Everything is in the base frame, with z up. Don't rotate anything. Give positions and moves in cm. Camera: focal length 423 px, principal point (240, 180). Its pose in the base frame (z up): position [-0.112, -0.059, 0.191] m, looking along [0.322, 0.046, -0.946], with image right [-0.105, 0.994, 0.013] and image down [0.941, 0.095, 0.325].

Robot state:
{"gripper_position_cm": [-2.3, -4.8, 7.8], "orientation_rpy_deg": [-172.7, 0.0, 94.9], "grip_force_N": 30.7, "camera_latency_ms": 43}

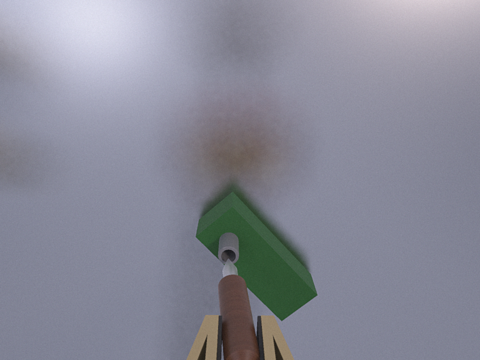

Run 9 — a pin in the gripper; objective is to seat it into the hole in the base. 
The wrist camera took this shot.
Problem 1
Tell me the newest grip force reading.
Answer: 30.7 N

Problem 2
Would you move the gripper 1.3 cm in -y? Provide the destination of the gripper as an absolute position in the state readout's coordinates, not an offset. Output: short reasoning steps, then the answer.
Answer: Now at [-2.3, -4.8, 7.8]
Move by [0.0, -1.3, 0.0]
x: -2.3 + 0.0 = -2.3
y: -4.8 - 1.3 = -6.1
z: 7.8 + 0.0 = 7.8
So: [-2.3, -6.1, 7.8]
